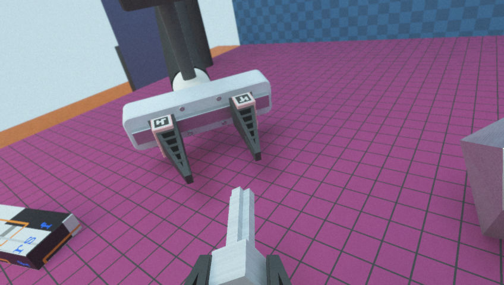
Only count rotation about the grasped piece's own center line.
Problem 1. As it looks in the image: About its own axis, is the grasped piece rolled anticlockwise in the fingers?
Yes

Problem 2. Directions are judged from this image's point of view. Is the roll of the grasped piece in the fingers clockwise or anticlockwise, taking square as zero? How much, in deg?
31.4° anticlockwise

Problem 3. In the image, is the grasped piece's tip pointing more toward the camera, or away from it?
Away
